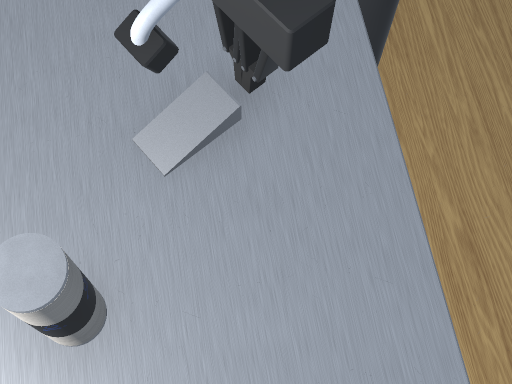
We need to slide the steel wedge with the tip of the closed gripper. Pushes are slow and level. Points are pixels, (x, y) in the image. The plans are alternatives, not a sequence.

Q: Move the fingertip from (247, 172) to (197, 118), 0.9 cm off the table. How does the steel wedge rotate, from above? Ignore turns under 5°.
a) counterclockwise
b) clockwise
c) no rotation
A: c

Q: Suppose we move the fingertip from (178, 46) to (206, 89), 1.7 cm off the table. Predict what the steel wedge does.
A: It slides, and turns clockwise by about 15° (seen from above).

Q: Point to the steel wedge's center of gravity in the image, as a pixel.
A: (196, 117)

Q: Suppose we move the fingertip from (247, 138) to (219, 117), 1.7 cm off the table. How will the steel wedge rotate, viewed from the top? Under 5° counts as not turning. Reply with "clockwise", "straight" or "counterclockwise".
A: counterclockwise

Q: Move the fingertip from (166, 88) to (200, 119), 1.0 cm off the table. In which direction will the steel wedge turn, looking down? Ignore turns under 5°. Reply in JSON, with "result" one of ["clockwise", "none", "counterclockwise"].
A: {"result": "none"}

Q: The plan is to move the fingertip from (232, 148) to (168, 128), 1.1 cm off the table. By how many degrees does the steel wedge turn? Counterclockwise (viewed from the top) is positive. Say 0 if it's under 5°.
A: -35
